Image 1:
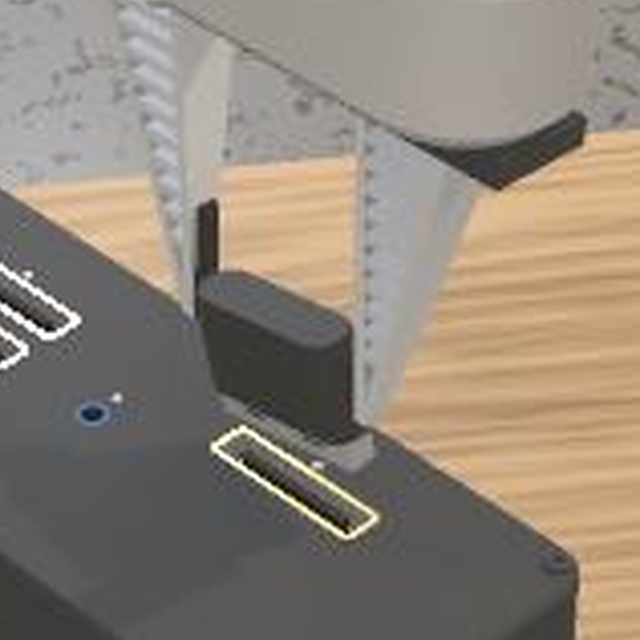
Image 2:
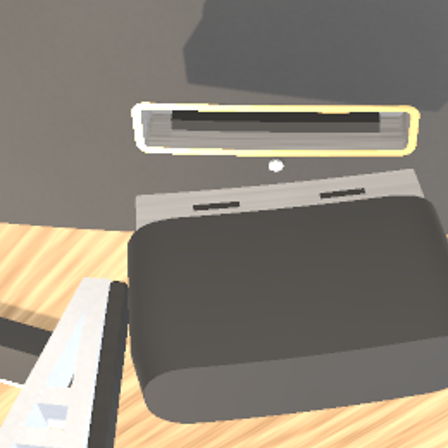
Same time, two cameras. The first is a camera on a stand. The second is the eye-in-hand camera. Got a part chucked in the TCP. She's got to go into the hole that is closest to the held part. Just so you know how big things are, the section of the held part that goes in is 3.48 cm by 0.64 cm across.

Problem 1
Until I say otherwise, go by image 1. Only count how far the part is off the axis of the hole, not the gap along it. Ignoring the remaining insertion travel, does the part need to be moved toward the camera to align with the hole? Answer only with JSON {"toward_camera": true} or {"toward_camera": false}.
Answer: {"toward_camera": true}
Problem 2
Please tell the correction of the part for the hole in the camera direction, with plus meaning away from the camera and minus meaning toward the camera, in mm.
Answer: -1.5 mm
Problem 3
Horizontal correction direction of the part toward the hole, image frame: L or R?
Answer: L
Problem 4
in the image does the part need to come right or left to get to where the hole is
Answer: left
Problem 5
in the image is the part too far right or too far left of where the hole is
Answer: too far right
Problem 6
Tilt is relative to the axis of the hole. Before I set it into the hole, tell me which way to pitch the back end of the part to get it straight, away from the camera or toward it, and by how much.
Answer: Toward the camera by 4°
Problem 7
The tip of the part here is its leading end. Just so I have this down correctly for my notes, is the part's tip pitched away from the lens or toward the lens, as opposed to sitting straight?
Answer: Toward
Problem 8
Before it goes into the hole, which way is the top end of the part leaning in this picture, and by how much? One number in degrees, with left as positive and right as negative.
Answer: 9°
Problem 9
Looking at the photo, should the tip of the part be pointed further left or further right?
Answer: It should be pointed further left.
